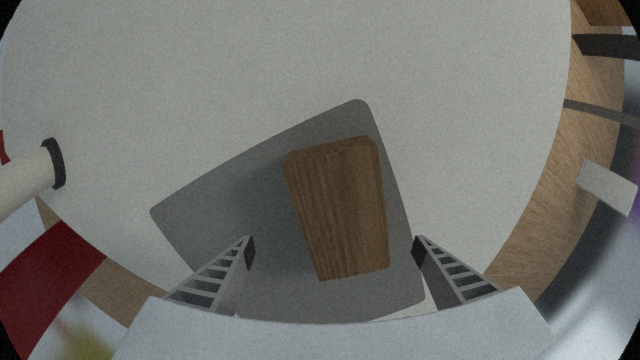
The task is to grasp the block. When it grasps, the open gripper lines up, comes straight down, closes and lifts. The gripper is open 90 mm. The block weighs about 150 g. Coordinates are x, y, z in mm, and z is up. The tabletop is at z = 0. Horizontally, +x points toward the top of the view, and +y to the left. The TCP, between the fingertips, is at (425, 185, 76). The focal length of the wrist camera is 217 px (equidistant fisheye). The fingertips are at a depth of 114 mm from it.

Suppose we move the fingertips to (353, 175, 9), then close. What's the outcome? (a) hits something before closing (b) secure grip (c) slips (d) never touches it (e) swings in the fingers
c

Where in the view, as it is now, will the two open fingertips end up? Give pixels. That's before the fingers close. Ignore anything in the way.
(292, 259) and (381, 258)

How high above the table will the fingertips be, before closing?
9 mm
